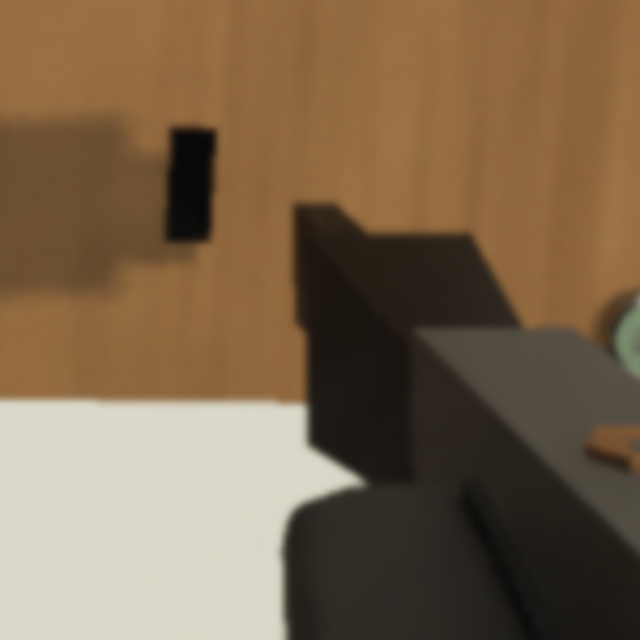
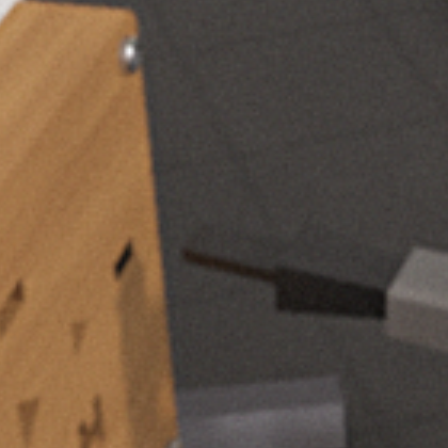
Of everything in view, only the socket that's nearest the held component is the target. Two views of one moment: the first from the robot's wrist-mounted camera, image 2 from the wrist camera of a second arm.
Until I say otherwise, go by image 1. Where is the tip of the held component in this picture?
[313, 260]
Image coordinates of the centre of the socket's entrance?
[190, 185]
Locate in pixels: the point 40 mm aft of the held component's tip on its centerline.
[548, 510]
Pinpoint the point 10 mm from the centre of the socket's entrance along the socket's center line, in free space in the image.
[233, 245]
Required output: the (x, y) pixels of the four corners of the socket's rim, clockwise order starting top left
[169, 126], [218, 127], [211, 243], [163, 243]
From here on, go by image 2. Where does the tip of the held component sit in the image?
[191, 241]
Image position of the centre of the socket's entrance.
[123, 259]
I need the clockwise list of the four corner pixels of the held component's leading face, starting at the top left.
[201, 221], [202, 235], [182, 262], [181, 248]
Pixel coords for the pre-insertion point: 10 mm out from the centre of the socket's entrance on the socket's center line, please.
[186, 267]
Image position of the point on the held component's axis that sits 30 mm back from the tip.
[383, 287]
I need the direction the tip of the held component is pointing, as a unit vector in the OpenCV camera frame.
[-0.93, -0.24, 0.26]
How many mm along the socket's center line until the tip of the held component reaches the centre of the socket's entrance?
11.0 mm
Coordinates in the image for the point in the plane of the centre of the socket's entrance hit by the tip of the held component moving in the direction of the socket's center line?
[121, 233]
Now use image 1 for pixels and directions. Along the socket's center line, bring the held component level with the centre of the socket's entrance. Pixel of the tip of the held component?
[260, 193]
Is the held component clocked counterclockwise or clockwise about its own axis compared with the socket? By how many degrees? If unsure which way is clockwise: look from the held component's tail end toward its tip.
counterclockwise, 1.9°
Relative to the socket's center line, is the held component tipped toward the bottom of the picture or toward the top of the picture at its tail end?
up
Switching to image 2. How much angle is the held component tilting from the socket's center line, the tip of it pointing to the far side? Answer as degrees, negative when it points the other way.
3.7
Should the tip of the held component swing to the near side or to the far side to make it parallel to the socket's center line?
near side
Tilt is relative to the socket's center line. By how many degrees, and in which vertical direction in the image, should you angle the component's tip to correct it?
6.1° down
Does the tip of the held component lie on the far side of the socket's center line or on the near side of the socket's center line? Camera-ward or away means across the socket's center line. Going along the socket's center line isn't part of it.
near side
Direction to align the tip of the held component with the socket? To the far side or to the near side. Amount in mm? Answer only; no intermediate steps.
far side, 2.2 mm
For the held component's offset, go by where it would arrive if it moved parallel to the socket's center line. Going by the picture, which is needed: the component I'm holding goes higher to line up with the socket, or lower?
lower
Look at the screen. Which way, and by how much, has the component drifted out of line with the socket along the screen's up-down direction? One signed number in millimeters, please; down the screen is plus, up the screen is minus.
-3.9 mm
